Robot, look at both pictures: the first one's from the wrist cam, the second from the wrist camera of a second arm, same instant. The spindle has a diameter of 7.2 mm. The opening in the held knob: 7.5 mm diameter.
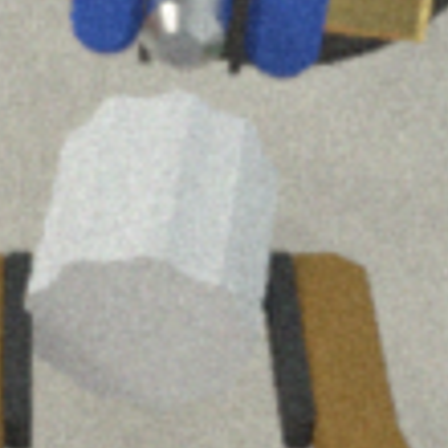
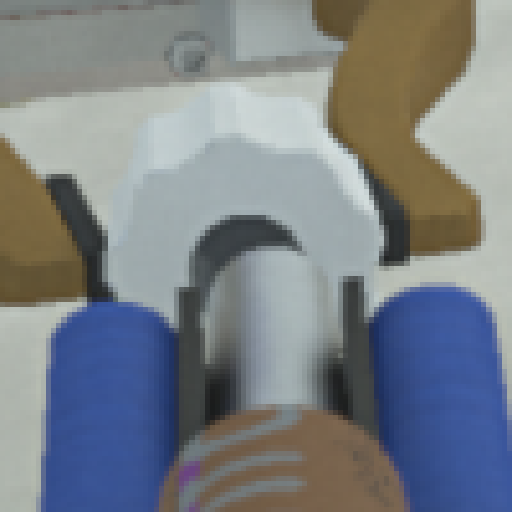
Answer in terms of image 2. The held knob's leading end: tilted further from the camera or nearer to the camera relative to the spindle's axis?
nearer
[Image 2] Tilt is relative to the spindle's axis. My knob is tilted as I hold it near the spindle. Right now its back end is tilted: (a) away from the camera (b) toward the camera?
a
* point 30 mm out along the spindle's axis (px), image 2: [264, 161]
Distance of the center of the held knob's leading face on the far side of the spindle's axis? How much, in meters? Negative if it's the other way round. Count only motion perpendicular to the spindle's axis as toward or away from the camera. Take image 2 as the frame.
+0.0024
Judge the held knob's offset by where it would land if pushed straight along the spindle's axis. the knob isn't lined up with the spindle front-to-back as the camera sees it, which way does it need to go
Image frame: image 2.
forward, toward the camera
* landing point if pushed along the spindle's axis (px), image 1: [193, 72]
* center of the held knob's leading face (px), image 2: [247, 272]
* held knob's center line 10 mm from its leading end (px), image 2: [242, 234]
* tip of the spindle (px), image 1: [179, 48]
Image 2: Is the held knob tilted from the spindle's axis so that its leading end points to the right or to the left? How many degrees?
2 degrees right
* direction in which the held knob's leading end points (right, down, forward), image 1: [0.19, -0.73, 0.66]
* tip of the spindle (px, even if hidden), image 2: [271, 299]
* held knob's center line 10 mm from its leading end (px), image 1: [153, 257]
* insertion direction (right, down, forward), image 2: [0.06, 0.23, -0.97]
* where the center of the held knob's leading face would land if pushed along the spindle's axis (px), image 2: [248, 340]
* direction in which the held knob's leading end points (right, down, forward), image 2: [0.09, 0.18, -0.98]
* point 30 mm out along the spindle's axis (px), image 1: [115, 293]
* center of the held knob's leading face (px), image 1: [170, 168]
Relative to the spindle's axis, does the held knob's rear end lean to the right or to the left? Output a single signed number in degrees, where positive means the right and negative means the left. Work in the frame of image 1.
+2
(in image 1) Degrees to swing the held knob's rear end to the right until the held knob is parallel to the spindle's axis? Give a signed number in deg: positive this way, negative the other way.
-2
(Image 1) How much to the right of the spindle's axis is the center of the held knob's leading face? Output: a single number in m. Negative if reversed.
+0.0017
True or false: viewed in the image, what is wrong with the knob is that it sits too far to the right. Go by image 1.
True
